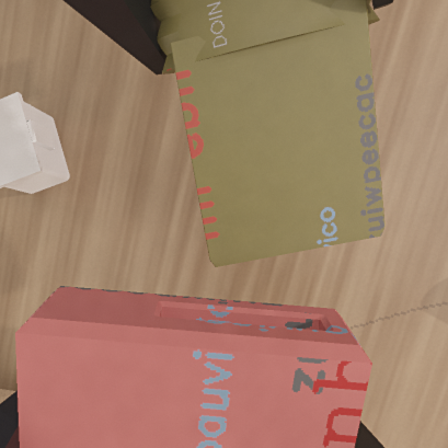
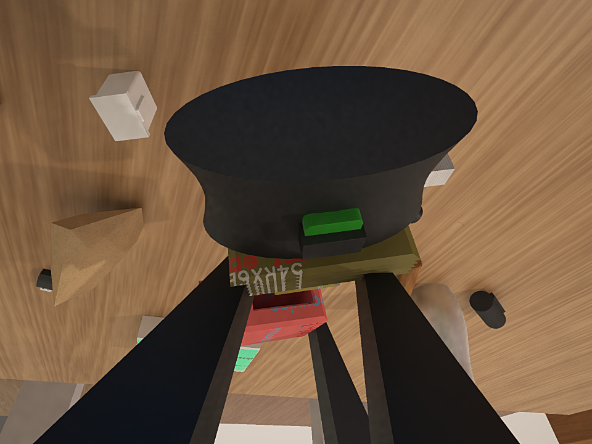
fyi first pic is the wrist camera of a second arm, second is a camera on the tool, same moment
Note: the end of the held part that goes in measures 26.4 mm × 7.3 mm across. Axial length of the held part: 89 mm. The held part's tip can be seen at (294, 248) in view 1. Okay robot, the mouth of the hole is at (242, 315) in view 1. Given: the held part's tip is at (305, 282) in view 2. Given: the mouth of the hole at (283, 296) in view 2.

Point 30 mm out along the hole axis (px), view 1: (266, 112)
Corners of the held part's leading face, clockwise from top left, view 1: (217, 260), (372, 230), (381, 236), (215, 267)
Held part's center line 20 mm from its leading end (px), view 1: (276, 112)
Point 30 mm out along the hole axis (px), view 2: (305, 271)
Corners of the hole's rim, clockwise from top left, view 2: (251, 290), (310, 284), (314, 301), (253, 309)
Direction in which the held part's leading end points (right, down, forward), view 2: [-0.02, 0.49, 0.87]
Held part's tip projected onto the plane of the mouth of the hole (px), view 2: (297, 290)
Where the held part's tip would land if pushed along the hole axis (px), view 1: (284, 315)
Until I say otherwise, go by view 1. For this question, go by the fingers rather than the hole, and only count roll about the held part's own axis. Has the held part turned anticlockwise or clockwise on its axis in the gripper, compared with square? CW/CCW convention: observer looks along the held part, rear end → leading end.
Anticlockwise
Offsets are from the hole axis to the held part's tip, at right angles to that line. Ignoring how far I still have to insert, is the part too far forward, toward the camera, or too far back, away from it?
It's too far back.
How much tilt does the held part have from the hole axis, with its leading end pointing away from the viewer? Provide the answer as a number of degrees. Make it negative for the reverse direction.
-1
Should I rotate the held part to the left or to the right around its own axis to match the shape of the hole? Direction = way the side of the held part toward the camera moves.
Right
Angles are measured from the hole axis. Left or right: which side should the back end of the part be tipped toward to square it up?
Right
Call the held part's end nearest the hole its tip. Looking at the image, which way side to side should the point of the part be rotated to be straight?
Left
